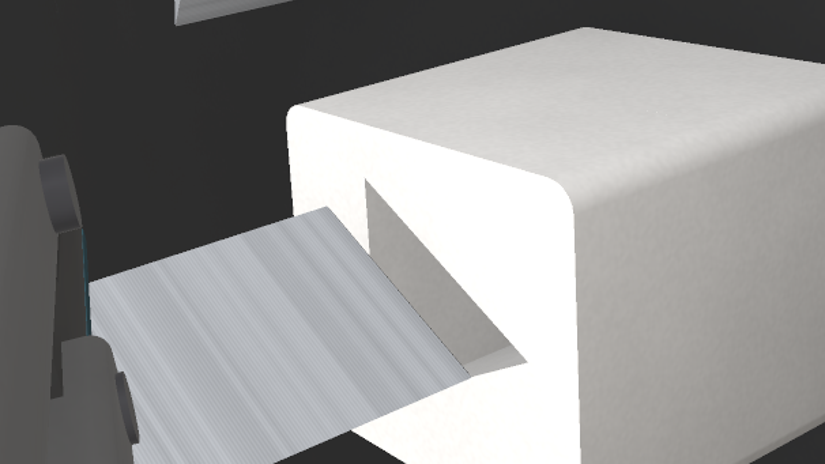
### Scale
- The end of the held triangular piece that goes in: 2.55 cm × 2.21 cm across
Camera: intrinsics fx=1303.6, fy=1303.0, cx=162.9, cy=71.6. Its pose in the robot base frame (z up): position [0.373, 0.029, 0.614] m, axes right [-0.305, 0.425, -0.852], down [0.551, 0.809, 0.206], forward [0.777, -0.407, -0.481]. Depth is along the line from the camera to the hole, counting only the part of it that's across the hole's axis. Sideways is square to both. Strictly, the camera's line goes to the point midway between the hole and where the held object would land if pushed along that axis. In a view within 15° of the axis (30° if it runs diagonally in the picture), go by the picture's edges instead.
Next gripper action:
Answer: It's lined up and straight, so push it straight in.
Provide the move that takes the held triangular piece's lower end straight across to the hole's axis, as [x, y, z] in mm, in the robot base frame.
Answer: [-0.1, -0.1, 0.0]
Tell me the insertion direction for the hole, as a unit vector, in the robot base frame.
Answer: [0.00, 0.00, -1.00]
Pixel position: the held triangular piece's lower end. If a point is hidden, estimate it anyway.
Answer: [379, 329]
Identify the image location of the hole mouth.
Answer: [419, 312]
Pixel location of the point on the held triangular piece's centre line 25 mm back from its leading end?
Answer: [188, 404]
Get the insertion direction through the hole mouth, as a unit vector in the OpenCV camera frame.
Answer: [0.85, -0.21, 0.48]
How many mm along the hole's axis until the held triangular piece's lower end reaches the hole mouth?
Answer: 6 mm
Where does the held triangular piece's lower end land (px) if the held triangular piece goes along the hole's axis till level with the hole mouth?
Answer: [419, 314]
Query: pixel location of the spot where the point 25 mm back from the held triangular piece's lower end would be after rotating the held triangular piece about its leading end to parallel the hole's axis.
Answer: [188, 403]
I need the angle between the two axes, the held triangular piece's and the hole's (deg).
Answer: 0 degrees
